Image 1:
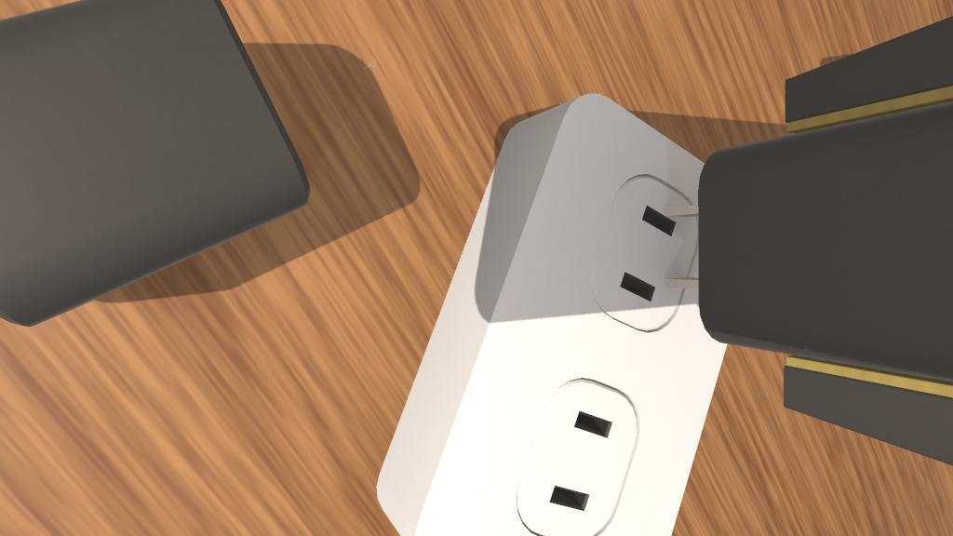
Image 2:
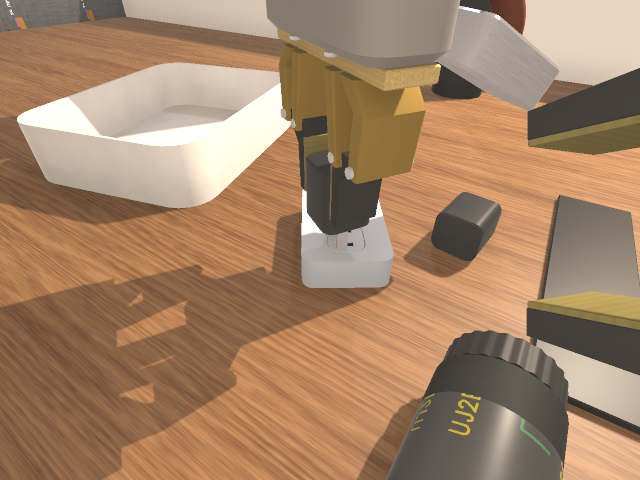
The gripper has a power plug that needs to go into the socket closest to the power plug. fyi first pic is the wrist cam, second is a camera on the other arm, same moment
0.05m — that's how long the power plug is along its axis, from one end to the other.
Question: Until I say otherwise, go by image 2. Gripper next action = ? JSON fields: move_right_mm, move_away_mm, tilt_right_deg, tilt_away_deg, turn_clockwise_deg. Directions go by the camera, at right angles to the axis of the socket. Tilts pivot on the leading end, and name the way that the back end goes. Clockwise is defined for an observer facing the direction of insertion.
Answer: {"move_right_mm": 5.1, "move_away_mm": 4.1, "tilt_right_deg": 0, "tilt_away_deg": 0, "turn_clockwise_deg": 23}
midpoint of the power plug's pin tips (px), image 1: (676, 247)
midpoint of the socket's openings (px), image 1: (648, 253)
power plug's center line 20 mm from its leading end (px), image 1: (778, 245)
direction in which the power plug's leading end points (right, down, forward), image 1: [-0.44, -0.02, 0.90]
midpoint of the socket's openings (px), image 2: (345, 237)
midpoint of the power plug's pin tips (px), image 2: (336, 241)
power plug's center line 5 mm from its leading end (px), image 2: (336, 234)
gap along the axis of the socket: 0.2 mm
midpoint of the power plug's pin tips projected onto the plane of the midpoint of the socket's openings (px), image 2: (336, 241)
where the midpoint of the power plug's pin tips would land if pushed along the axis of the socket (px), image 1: (675, 247)
